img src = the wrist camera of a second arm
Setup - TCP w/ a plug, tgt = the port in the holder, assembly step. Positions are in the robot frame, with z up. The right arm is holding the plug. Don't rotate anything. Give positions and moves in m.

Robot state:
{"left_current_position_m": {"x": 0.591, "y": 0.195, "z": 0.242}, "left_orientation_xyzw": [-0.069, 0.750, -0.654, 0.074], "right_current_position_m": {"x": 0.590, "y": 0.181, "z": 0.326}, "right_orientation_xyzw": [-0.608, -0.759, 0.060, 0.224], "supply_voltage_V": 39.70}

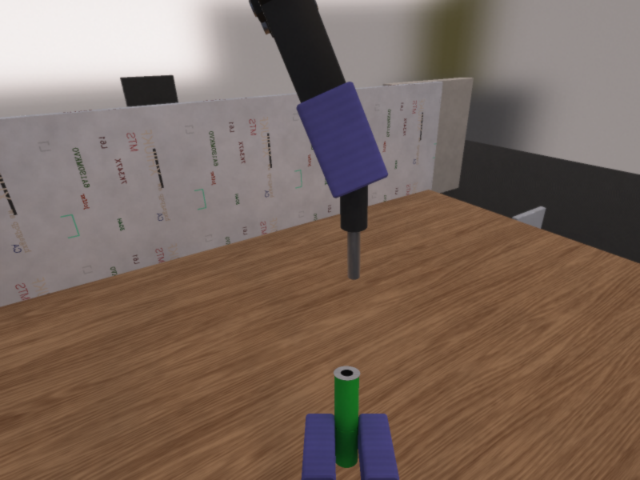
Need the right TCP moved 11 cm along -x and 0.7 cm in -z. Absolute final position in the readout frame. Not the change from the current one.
{"x": 0.480, "y": 0.181, "z": 0.319}
